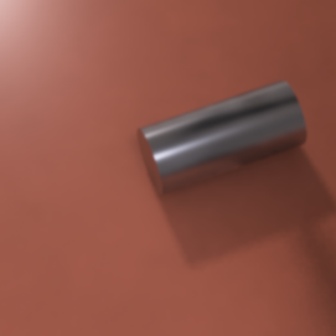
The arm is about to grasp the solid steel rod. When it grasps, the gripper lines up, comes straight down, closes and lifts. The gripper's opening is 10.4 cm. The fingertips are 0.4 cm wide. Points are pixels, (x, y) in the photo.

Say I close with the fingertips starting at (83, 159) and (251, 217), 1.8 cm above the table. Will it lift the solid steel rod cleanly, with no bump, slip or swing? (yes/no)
no
